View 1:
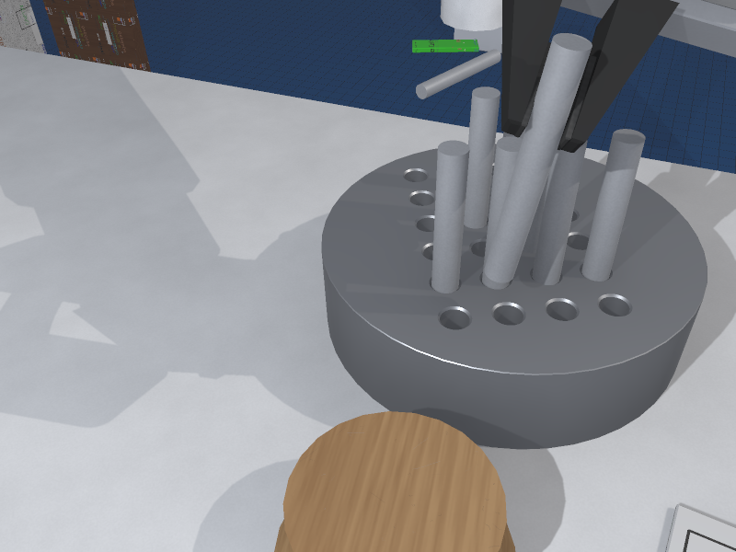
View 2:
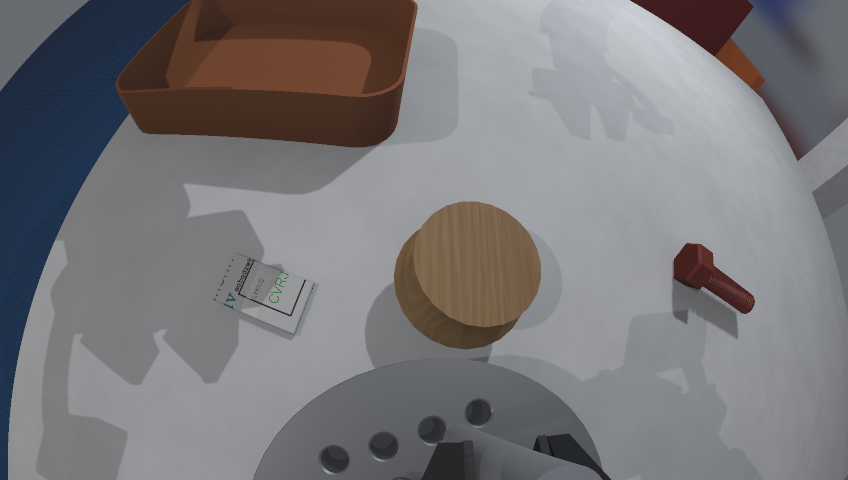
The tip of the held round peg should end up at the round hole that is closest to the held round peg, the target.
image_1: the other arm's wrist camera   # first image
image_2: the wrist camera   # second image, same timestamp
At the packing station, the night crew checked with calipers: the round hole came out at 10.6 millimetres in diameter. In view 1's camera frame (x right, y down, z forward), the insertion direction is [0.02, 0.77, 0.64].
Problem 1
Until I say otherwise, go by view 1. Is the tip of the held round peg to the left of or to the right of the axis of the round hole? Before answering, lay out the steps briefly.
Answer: Leading end at (499,272), round hole at (508,313)
Gap along the axis ≈ 17.6 mm
Pushed straight in, it lands at (494,310)
Its miss has a component of 14.7 px left
Scale that way ≈ 2.84 px/mm
Offset = 14.7 / 2.84 = 5.2 mm
=> Left
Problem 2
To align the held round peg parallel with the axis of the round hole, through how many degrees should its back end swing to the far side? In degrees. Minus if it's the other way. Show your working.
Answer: Leading end at (499,272)
50 mm back along its center line: (538,149)
If it were straight, that would be at (515,142)
The difference has a component of 3.3 px to the near side
At about 1.66 px/mm, that's 3.3 / 1.66 = 2.0 mm
Its back end leans asin(2.0 / 50) = 2° that way, so its leading end points to the far side
=> 2
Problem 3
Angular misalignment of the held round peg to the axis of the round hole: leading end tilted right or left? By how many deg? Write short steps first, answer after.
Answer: Leading end at (499,272)
50 mm back along its center line: (538,149)
If it were straight, that would be at (515,142)
The difference has a component of 23.4 px right
At about 3.46 px/mm, that's 23.4 / 3.46 = 6.8 mm
Its back end leans asin(6.8 / 50) = 8° that way, so its leading end points left
=> Left, 8°
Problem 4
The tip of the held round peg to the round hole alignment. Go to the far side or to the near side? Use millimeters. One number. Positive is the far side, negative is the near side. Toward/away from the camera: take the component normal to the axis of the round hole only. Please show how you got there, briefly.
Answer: View 1: leading end at (499,272), round hole at (508,313)
View 2: leading end at (458,438), round hole at (433,430)
Let g be the gap along the axis, d the offset away from view 1's camera, and s the offset to the right in view 1
s ≈ -5.2 mm
In view 1 it looks 13.5 mm out along the axis: 0.74 g + 0.67 d + 0.01 s = 13.5
In view 2 it looks -2.3 mm across the axis (down is positive): 0.83 d + 0.55 s = -2.3
Solving: g = 17.7 mm, d = 0.7 mm
=> -0.7
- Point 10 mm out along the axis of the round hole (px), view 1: (511,292)
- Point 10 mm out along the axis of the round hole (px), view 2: (438,434)
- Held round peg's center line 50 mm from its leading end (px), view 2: (492,463)
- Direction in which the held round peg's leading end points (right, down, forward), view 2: [-0.05, 0.46, 0.88]
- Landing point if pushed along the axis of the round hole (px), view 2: (446,432)
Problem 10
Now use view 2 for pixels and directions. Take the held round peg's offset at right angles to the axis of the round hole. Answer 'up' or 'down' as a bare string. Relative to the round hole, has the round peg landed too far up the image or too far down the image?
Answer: down
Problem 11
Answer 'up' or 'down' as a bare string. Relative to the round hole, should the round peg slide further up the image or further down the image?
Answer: up
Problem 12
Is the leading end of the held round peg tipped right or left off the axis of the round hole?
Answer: Right
